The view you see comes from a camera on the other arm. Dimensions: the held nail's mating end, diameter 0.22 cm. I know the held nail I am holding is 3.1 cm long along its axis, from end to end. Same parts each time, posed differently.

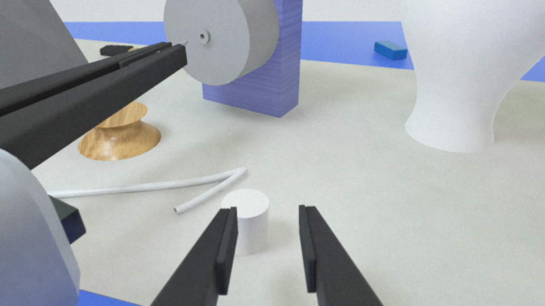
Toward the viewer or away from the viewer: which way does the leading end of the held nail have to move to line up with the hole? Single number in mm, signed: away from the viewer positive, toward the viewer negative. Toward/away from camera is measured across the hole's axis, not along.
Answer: -0.3
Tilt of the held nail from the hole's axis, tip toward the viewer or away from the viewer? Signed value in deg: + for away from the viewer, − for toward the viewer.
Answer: 11.9
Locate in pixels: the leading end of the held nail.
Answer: (188, 41)
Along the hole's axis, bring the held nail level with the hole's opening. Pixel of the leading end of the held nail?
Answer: (201, 36)
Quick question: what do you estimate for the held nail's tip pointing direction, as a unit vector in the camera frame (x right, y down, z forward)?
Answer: [0.29, -0.48, 0.83]

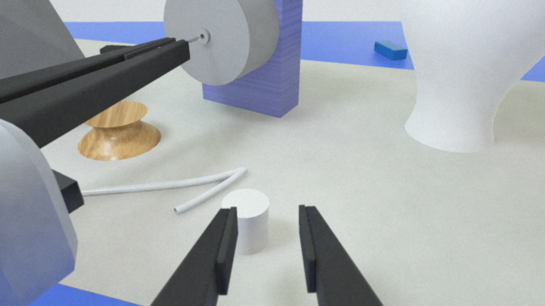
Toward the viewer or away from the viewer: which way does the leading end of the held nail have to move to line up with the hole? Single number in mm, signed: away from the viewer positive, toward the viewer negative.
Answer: -0.2
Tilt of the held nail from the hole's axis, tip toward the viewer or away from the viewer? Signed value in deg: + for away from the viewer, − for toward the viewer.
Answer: -2.6
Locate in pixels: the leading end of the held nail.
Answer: (199, 37)
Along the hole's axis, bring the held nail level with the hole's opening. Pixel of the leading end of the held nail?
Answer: (202, 36)
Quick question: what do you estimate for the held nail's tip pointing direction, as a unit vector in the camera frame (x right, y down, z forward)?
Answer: [0.52, -0.46, 0.72]

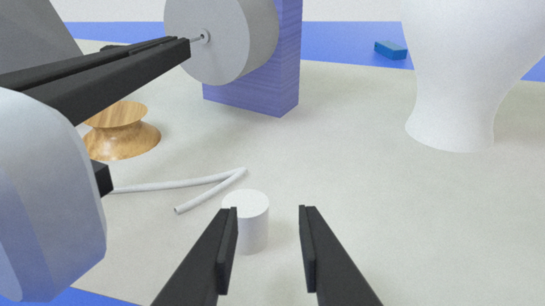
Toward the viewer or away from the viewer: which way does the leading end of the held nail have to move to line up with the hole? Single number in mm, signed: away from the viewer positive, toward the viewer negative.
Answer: 1.8
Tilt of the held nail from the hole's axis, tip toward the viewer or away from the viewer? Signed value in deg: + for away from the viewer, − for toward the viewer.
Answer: -4.1
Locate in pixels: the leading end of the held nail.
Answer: (202, 37)
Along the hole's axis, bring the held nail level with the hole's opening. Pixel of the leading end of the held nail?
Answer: (204, 36)
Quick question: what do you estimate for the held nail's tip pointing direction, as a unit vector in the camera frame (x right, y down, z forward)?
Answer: [0.56, -0.42, 0.72]

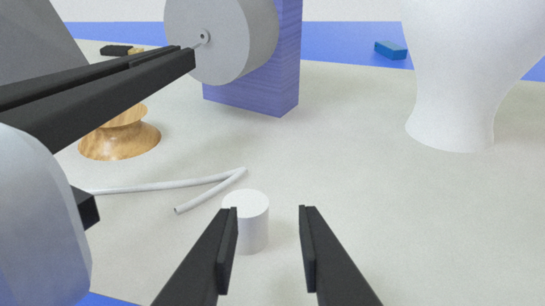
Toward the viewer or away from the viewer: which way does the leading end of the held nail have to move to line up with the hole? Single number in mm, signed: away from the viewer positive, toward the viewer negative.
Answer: 5.2
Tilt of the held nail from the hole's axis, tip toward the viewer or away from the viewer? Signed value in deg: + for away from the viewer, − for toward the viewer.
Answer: 1.7
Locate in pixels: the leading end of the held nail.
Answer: (201, 43)
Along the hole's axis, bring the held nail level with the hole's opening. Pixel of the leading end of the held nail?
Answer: (210, 39)
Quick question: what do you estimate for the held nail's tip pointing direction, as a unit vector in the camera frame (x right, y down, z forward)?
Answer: [0.44, -0.51, 0.74]

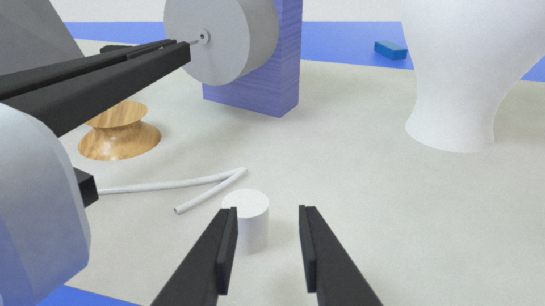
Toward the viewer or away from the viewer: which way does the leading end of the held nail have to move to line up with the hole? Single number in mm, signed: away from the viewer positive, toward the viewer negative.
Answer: -1.5
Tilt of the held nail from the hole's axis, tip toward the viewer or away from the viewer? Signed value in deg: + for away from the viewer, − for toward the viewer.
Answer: 0.5
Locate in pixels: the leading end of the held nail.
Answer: (199, 40)
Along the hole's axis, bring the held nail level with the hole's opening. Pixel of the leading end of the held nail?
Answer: (201, 39)
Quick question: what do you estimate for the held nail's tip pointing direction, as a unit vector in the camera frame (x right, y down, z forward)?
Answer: [0.50, -0.42, 0.76]

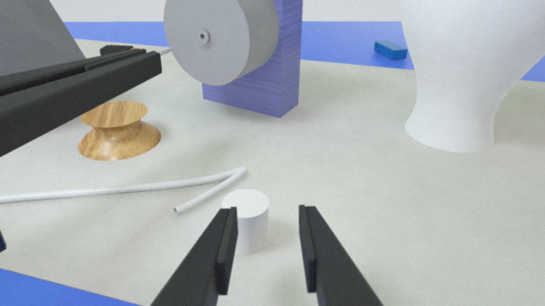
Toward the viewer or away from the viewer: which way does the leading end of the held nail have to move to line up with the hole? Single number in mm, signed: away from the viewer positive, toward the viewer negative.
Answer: 3.0
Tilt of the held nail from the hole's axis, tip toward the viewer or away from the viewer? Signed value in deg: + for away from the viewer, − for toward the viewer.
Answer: -0.1
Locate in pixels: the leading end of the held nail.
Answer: (173, 48)
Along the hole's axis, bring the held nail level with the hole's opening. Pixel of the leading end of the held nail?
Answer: (206, 37)
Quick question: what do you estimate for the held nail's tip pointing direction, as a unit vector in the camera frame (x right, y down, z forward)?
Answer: [0.49, -0.44, 0.75]

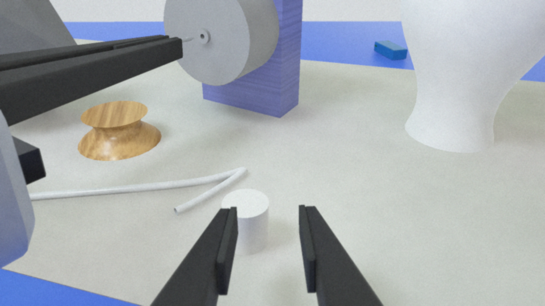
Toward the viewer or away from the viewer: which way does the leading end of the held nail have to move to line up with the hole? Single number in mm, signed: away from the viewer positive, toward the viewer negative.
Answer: 1.0
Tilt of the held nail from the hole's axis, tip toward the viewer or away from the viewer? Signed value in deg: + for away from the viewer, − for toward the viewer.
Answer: -1.4
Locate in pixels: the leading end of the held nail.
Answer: (194, 37)
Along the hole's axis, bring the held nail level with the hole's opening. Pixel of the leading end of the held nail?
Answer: (203, 34)
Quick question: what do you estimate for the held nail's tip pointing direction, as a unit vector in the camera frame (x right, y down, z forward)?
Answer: [0.54, -0.37, 0.76]

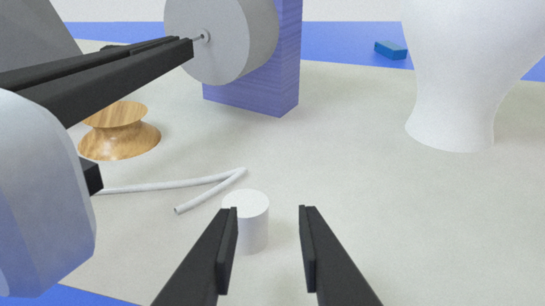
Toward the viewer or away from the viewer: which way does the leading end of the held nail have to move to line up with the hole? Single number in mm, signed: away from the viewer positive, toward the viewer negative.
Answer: 0.0
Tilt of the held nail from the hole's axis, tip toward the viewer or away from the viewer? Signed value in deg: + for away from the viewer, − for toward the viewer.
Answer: 0.0
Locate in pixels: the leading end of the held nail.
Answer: (202, 36)
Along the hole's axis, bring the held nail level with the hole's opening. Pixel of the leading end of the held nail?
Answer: (202, 36)
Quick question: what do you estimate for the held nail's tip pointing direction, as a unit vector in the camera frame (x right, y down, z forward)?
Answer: [0.50, -0.44, 0.75]
